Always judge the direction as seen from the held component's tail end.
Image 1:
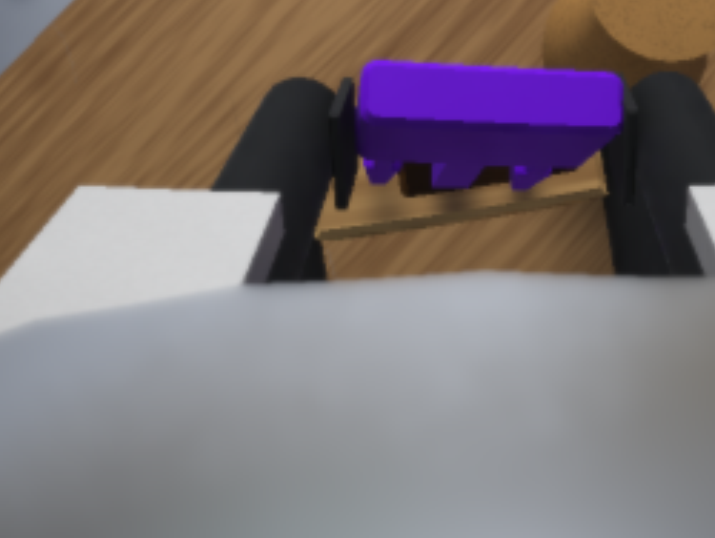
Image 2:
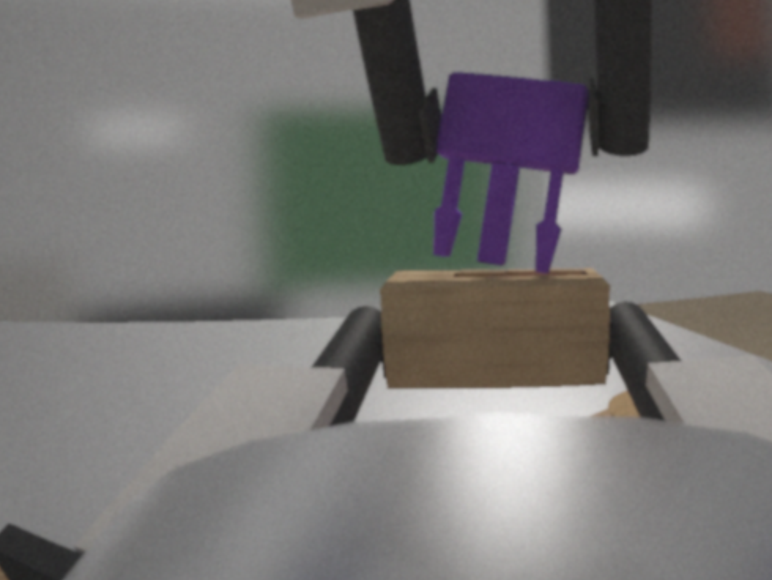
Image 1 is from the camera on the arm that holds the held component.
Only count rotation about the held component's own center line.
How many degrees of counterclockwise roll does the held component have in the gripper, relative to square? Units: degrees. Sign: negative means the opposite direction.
-0.9
